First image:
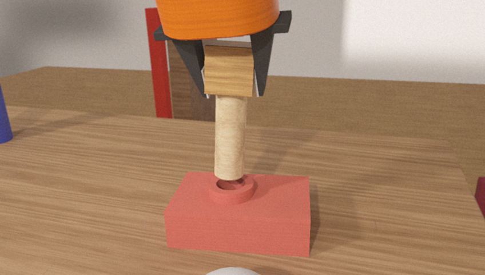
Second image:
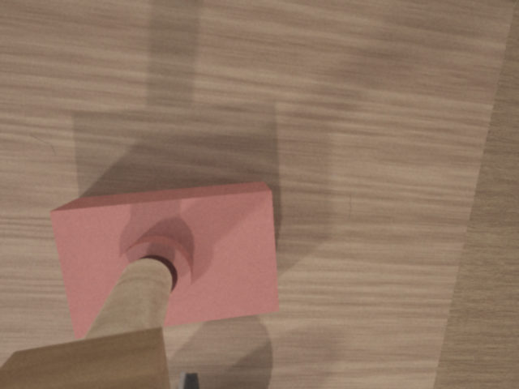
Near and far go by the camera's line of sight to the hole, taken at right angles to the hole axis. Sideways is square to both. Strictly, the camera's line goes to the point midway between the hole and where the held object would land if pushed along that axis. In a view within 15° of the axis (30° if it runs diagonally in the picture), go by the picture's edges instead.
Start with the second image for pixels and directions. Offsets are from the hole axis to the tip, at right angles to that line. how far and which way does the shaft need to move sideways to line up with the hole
2 mm right

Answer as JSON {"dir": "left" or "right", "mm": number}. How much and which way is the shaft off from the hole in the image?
{"dir": "left", "mm": 2}

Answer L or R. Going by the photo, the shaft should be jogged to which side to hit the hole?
R

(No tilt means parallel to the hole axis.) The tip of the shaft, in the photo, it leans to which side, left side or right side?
left

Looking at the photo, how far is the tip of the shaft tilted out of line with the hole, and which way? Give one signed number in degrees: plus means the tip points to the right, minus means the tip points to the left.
-2°

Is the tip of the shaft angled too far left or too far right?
Too far left

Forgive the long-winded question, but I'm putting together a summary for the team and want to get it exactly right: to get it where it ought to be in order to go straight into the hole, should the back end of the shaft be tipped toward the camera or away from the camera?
Away
